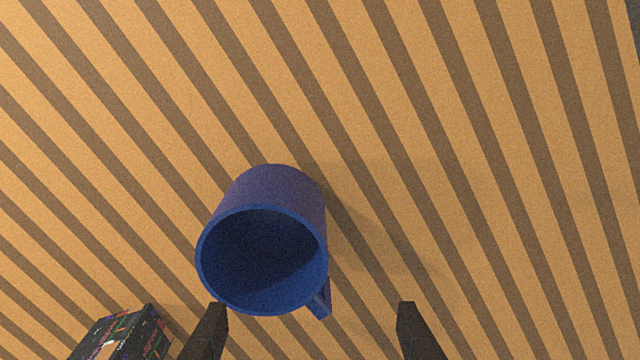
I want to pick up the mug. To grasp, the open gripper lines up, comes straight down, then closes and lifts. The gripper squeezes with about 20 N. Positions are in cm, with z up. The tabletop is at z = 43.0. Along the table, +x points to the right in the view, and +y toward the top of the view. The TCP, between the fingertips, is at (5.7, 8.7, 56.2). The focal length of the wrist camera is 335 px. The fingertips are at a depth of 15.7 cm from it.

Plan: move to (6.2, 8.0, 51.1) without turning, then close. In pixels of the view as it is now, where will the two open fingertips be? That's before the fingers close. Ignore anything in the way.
(256, 265) and (384, 264)

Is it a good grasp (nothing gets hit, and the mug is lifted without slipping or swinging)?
No

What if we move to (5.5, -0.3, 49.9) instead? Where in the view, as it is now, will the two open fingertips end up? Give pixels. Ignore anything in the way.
(257, 350) and (364, 349)

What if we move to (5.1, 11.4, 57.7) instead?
(196, 290) and (396, 289)

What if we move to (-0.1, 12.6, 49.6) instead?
(151, 186) and (282, 187)

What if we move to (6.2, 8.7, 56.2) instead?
(239, 316) and (408, 315)

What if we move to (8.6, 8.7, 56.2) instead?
(290, 315) and (457, 314)

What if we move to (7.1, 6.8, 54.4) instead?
(266, 319) and (412, 319)
